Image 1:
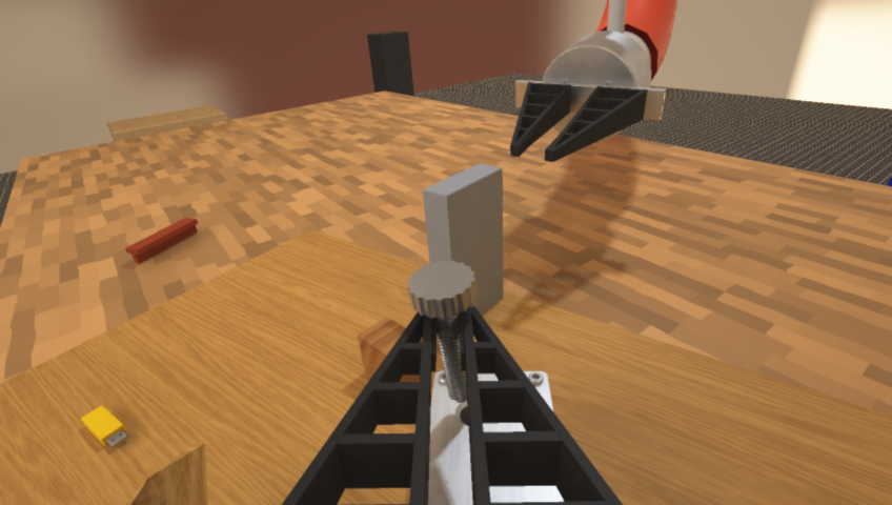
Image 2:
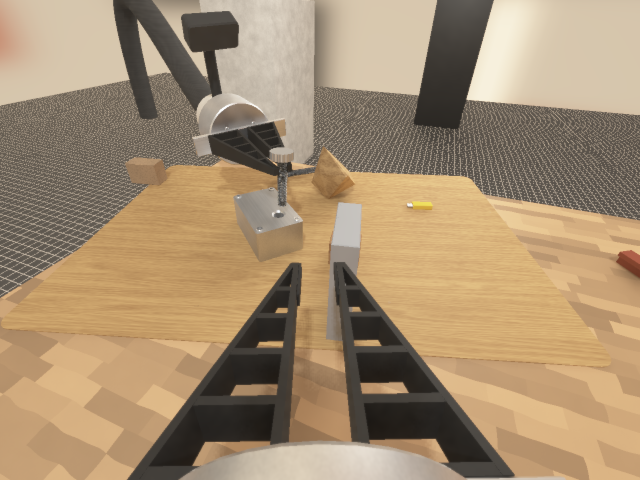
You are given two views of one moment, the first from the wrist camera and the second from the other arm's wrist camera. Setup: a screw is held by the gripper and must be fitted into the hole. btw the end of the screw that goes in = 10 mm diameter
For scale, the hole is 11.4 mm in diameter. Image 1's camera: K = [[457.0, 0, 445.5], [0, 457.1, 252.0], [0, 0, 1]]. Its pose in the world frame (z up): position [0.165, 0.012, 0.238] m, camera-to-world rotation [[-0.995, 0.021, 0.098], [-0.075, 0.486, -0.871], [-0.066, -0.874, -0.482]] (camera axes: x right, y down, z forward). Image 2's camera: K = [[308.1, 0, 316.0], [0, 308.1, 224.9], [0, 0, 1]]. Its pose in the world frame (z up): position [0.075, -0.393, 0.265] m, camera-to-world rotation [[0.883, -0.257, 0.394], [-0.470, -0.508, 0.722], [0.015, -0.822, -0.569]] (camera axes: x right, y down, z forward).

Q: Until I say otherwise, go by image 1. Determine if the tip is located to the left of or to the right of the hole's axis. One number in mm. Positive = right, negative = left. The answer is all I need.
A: -5

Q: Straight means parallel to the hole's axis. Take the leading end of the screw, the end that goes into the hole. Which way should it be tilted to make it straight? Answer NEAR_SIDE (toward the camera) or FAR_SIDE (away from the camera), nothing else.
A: NEAR_SIDE

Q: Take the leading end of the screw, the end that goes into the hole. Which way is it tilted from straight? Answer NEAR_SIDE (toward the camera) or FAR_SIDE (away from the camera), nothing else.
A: FAR_SIDE
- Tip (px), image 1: (460, 394)
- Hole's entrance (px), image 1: (472, 412)
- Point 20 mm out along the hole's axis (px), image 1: (470, 377)
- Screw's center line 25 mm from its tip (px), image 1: (453, 350)
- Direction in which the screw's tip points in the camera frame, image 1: [0.14, 0.85, 0.52]
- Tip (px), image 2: (282, 204)
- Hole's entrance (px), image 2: (278, 214)
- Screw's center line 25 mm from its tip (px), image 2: (282, 183)
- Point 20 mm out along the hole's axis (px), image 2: (277, 198)
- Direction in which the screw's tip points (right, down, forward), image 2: [-0.05, 0.86, 0.51]
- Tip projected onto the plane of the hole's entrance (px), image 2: (282, 213)
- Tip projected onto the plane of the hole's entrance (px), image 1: (462, 411)

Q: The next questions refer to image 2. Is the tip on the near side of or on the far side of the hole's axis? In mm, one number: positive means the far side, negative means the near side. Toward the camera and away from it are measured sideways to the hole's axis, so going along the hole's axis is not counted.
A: 1

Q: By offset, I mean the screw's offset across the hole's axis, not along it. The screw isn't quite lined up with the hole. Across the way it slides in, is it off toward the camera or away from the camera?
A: away
